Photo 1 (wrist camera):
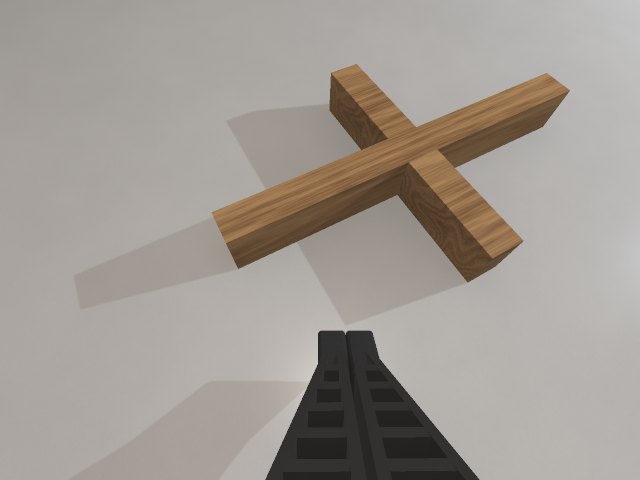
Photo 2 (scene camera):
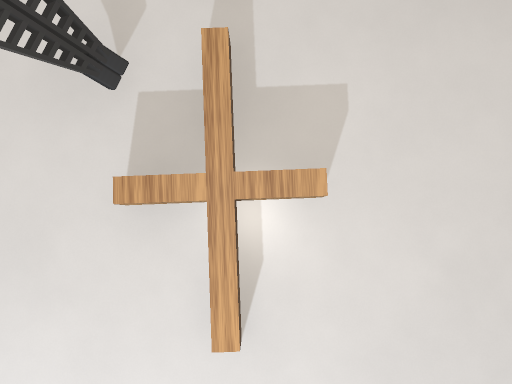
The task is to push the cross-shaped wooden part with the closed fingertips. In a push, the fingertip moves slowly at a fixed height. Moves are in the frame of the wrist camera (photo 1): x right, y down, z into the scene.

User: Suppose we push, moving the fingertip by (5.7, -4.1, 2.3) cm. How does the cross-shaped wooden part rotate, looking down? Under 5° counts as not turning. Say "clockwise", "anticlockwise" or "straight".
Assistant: anticlockwise

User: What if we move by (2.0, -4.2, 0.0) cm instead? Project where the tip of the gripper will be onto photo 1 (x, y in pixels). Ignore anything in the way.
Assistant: (405, 213)

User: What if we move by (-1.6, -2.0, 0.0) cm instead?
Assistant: (295, 281)

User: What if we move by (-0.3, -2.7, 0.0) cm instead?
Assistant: (334, 260)
